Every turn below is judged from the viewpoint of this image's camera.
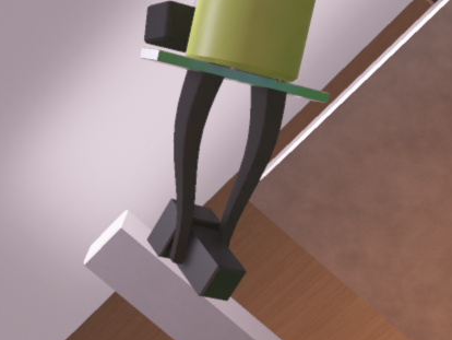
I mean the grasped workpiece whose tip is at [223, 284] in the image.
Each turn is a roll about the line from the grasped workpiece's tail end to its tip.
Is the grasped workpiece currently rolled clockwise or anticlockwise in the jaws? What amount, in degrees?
Clockwise, 4 deg
